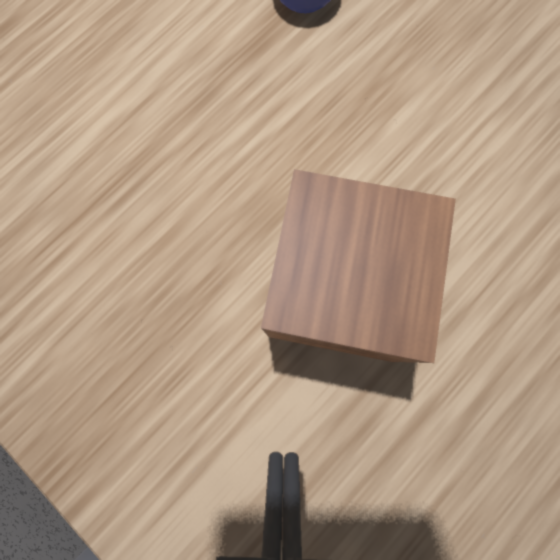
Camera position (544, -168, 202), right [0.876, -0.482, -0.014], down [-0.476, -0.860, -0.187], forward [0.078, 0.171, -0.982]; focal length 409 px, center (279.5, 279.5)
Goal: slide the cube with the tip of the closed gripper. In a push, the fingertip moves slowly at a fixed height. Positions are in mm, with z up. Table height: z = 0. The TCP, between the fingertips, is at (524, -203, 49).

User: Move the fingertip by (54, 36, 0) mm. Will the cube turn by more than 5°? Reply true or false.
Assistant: true

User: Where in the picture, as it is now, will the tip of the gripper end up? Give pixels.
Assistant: (364, 310)

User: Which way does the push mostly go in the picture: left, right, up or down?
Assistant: up

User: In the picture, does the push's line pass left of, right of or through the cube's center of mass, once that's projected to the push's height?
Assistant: Right of it

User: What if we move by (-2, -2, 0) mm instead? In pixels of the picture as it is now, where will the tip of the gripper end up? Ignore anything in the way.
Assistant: (281, 484)

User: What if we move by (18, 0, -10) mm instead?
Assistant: (325, 442)

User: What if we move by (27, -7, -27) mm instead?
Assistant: (348, 438)

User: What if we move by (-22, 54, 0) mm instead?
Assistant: (159, 366)

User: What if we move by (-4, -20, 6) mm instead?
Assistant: (302, 542)

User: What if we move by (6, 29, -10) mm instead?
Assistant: (259, 387)

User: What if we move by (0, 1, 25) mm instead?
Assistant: (280, 494)
